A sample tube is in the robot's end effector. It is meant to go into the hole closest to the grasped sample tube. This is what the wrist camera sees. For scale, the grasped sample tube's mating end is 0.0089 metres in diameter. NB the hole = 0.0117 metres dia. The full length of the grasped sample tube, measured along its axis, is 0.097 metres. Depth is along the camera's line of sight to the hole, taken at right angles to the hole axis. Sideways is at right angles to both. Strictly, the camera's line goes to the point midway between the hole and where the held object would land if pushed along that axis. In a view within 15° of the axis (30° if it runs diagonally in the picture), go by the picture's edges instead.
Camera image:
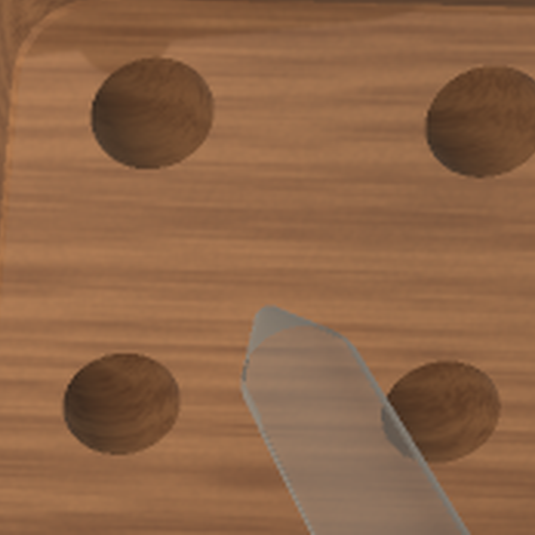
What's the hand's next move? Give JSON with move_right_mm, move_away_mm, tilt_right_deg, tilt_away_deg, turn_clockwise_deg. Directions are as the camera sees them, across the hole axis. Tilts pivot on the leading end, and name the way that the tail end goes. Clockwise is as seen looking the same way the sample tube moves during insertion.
{"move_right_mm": -0.2, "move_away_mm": 0.2, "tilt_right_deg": 0, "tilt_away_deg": -1, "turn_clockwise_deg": 0}
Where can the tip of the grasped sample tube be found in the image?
[269, 318]
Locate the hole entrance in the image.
[152, 113]
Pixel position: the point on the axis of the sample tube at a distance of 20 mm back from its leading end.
[359, 482]
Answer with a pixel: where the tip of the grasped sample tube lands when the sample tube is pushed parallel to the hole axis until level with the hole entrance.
[153, 111]
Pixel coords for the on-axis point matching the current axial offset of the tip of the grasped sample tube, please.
[267, 321]
